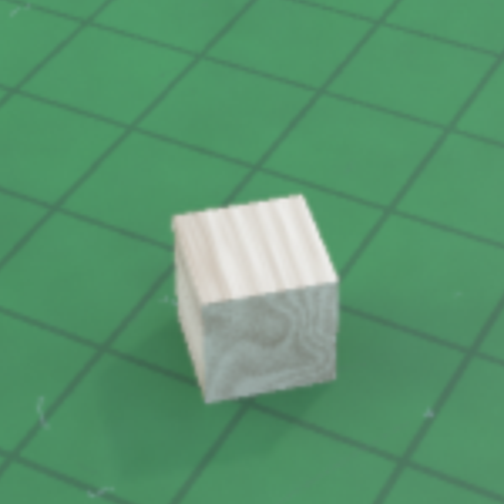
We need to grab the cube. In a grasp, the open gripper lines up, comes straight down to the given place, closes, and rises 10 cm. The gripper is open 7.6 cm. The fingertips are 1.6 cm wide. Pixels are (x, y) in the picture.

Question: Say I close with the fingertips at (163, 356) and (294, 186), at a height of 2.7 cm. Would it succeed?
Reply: Yes
